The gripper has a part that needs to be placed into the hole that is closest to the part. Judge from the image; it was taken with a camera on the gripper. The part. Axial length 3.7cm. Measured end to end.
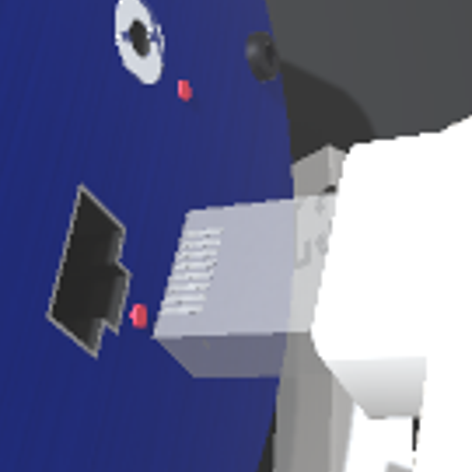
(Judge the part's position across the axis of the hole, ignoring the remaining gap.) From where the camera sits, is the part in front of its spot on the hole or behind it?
behind

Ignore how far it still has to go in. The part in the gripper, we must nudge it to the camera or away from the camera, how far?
To the camera, 1 mm.

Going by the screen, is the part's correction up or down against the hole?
The correction is up on the screen.

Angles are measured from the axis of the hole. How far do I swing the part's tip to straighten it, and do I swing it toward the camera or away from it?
3°, toward the camera

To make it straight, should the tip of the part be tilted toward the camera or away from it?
The tip should be tilted 3° toward the camera.

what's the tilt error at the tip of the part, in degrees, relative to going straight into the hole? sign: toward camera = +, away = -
-3°
